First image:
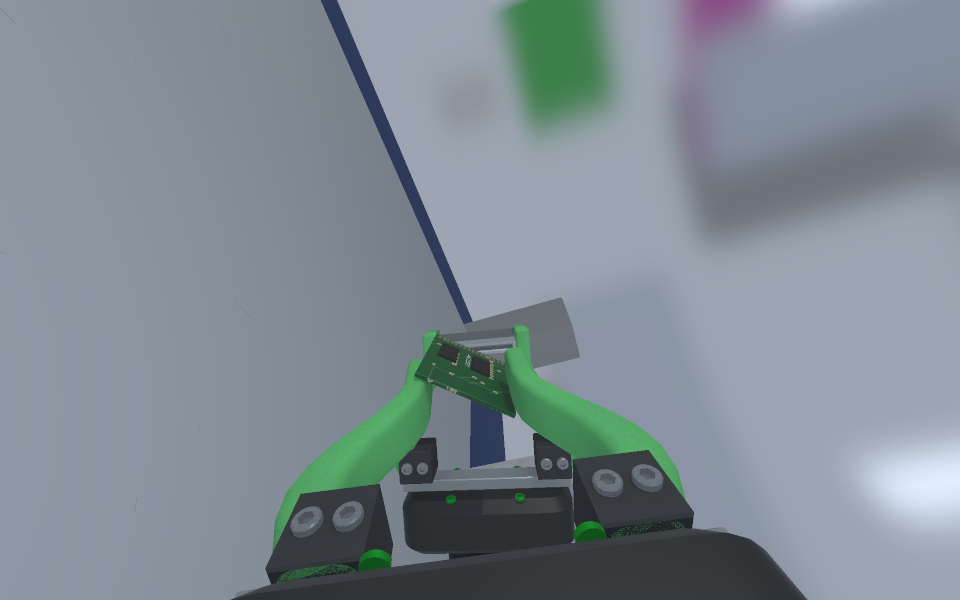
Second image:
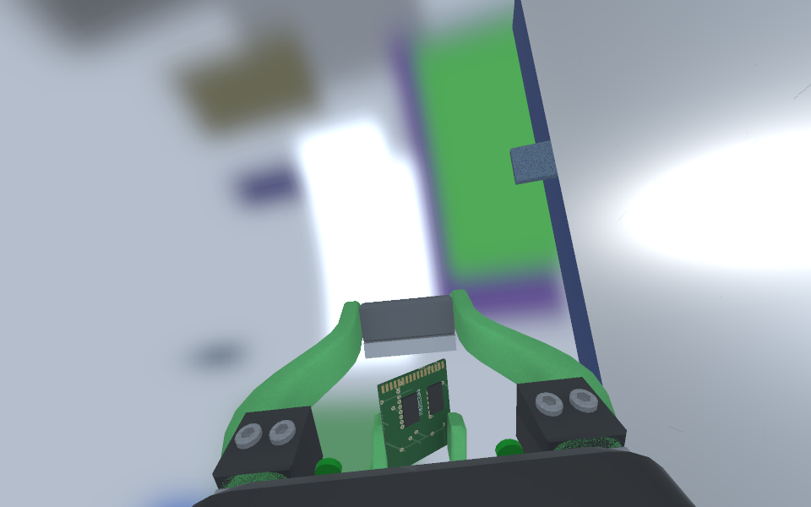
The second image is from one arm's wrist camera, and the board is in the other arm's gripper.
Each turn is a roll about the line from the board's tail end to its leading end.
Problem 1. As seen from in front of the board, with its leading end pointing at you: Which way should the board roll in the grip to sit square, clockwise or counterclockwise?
Clockwise
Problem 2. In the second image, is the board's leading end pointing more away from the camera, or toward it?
Toward
